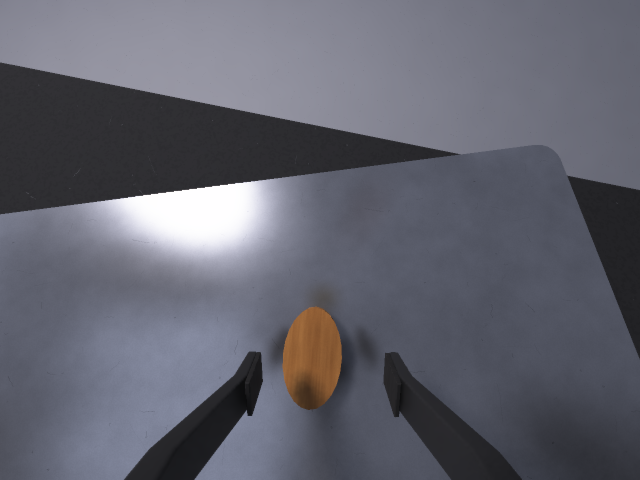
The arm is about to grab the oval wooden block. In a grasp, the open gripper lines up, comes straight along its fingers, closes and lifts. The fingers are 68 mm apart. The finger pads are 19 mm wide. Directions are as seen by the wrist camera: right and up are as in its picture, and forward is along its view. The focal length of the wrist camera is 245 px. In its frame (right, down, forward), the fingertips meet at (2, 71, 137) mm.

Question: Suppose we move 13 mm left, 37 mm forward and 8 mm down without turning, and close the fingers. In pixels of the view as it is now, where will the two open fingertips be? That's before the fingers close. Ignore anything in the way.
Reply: (255, 350) and (351, 351)

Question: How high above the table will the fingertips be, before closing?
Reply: 11 mm

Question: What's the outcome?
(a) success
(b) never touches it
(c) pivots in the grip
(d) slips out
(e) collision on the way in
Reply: a

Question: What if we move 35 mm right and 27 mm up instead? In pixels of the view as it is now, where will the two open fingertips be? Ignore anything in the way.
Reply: (324, 318) and (446, 318)

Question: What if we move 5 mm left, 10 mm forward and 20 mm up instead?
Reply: (257, 324) and (370, 324)
